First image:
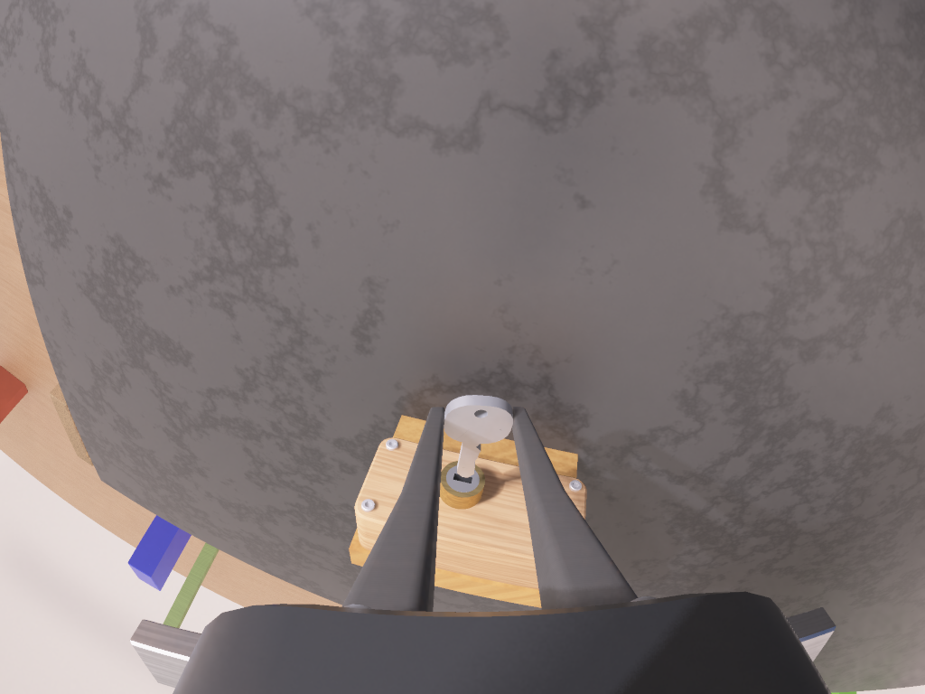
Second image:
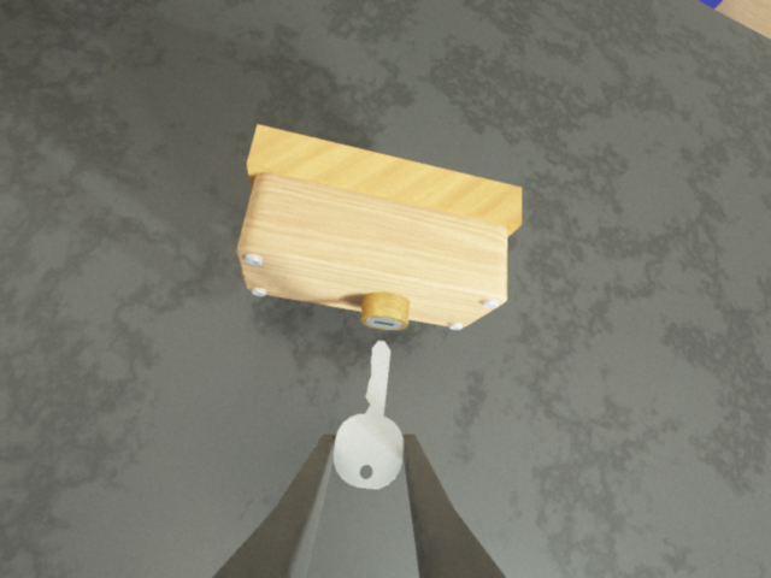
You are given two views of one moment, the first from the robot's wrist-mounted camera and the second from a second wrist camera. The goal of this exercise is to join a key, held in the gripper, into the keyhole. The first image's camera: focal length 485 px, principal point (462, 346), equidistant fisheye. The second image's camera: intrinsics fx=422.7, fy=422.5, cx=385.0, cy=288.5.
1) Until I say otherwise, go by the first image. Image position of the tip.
(465, 474)

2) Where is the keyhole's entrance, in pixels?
(462, 478)

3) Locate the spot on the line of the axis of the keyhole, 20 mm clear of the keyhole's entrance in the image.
(469, 446)

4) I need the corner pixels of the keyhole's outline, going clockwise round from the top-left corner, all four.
(454, 473), (472, 477), (471, 483), (452, 479)

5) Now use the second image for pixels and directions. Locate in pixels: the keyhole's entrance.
(383, 323)

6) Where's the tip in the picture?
(381, 342)

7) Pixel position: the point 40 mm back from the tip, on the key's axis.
(366, 469)

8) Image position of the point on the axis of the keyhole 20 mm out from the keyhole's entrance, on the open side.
(377, 379)

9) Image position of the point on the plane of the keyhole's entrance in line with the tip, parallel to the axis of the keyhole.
(383, 320)

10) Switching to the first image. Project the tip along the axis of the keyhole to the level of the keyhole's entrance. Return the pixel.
(462, 486)

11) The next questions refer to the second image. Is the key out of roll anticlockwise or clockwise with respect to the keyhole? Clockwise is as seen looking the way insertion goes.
Anticlockwise

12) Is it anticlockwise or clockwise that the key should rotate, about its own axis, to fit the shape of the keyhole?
Clockwise

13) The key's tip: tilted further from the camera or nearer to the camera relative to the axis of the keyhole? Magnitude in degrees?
Further, 6.7 degrees

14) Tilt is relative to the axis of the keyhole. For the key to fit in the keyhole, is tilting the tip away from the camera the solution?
No

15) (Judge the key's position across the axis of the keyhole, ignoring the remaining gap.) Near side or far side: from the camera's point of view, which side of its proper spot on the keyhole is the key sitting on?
Near side

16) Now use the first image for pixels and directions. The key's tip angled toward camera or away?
away

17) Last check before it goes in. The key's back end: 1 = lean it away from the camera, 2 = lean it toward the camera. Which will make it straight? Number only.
1
